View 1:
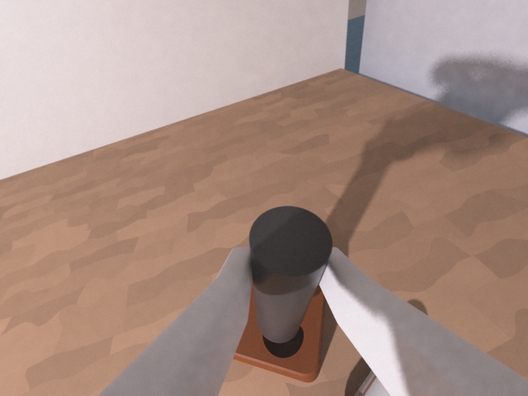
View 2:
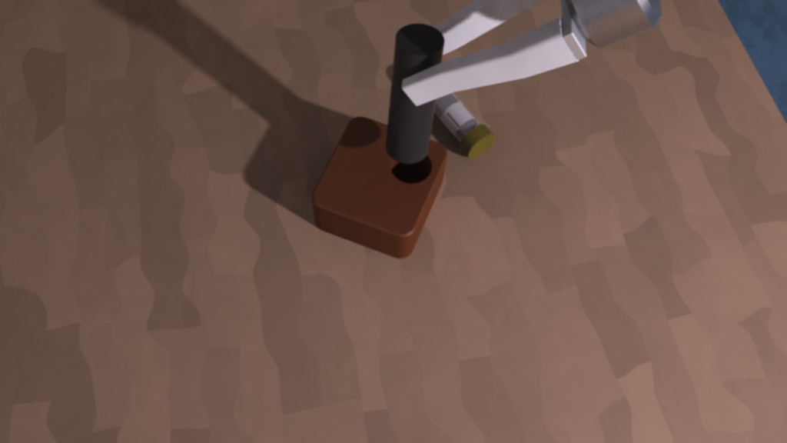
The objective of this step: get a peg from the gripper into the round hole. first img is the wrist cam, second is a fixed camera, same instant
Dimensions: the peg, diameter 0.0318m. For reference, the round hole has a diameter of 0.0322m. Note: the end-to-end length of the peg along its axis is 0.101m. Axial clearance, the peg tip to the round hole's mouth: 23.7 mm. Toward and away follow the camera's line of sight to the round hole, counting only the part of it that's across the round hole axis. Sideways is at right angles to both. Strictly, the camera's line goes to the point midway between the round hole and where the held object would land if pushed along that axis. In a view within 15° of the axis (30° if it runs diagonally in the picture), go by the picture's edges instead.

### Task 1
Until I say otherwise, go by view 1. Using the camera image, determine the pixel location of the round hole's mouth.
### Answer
x=282, y=332
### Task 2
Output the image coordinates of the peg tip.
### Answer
x=278, y=317
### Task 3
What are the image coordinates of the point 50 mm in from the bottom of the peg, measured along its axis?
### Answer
x=282, y=289
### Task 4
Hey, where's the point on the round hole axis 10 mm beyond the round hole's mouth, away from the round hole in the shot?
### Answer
x=281, y=329
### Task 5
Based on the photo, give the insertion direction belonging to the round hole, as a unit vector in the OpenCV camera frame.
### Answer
[0.18, 0.69, 0.70]
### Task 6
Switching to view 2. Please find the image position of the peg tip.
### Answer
x=406, y=147
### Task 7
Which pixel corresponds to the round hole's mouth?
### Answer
x=411, y=165
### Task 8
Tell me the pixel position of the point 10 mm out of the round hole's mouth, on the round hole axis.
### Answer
x=411, y=158
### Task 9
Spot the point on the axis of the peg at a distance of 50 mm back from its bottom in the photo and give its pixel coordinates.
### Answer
x=413, y=97
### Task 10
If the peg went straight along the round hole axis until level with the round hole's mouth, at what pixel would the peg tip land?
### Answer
x=405, y=164
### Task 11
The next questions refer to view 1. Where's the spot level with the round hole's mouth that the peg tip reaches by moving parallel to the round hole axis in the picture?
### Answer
x=282, y=326
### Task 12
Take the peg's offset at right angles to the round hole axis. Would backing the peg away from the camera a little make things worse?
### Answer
Yes
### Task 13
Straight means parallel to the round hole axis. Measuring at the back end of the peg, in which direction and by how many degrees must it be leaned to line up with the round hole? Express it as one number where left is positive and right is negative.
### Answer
+9°
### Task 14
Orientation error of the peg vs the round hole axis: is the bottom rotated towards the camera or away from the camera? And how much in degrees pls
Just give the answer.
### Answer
Away, 5°
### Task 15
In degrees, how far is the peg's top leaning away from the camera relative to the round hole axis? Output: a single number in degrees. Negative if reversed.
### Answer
-5
